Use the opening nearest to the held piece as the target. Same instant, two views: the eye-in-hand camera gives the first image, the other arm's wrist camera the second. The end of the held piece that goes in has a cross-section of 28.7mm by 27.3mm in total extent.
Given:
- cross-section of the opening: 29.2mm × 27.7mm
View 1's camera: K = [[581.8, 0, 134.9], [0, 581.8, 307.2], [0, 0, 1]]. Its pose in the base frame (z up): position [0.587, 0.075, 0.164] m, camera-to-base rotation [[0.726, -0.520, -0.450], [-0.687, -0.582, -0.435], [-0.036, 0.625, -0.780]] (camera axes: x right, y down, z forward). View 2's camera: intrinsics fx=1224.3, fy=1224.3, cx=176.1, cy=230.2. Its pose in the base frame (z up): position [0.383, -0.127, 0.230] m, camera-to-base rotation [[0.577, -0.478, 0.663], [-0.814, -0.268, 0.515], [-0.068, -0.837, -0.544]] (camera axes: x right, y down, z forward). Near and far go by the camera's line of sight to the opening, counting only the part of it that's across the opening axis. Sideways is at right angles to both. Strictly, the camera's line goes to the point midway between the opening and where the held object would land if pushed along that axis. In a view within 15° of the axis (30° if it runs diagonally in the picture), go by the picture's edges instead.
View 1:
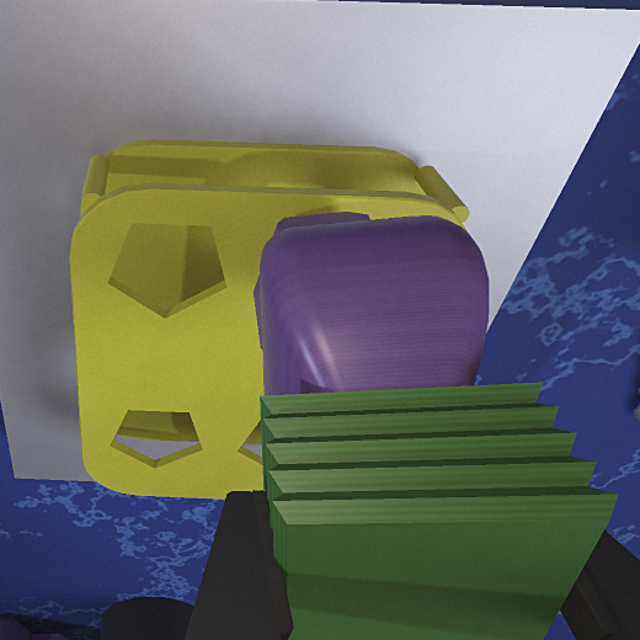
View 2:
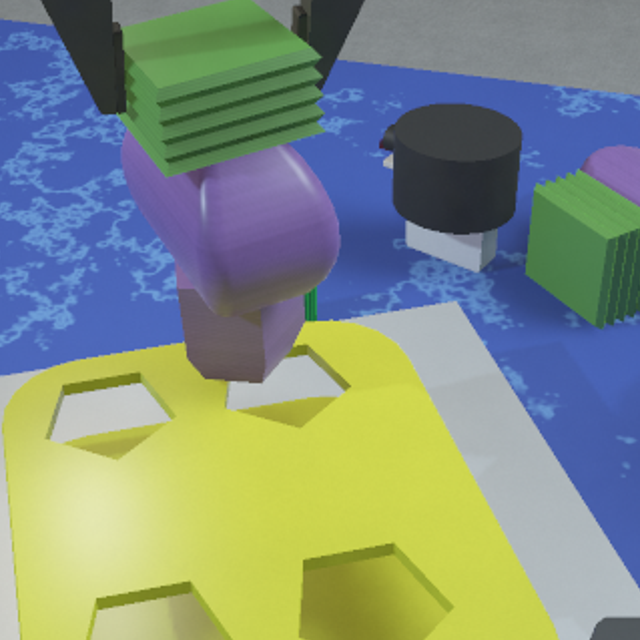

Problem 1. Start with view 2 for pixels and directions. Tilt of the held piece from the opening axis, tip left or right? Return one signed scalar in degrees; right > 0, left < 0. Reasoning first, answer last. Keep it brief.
Tip at [242, 356]
50 mm back along its center line: [220, 167]
If it were straight, that would be at [232, 168]
The difference has a component of 12.7 px left
At about 4.82 px/mm, that's 12.7 / 4.82 = 2.6 mm
Its rear end leans asin(2.6 / 50) = 3° that way, so its tip points right
Answer: 3
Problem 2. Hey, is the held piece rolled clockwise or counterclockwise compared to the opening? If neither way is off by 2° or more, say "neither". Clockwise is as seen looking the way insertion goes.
counterclockwise
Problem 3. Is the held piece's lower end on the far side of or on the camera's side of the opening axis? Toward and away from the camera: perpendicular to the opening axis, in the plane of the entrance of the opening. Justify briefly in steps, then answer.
View 2: tip at [242, 356], opening at [282, 383]
View 1: tip at [314, 249], opening at [335, 275]
Let g be the gap along the axis, d the offset away from view 2's camera, and s the offset to the right in view 2
s ≈ -9.0 mm
In view 2 it looks 6.3 mm out along the axis: 0.76 g + 0.65 d + 0.01 s = 6.3
In view 1 it looks -7.1 mm out along the axis: 0.63 g - 0.58 d + 0.52 s = -7.1
Solving: g = 2.5 mm, d = 6.9 mm
Answer: far side
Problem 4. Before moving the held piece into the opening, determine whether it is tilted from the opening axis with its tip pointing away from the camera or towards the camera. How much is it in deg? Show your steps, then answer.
Tip at [242, 356]
50 mm back along its center line: [220, 167]
If it were straight, that would be at [232, 168]
The difference has a component of 1.7 px away from the camera
At about 2.42 px/mm, that's 1.7 / 2.42 = 0.7 mm
Its rear end leans asin(0.7 / 50) = 1° that way, so its tip points towards the camera
Answer: 1° towards
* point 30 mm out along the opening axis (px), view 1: [370, 363]
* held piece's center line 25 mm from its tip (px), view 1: [335, 318]
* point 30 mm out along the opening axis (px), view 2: [280, 274]
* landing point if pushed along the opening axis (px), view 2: [242, 365]
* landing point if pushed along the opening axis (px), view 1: [312, 243]
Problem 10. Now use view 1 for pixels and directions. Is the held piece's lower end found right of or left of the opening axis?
left
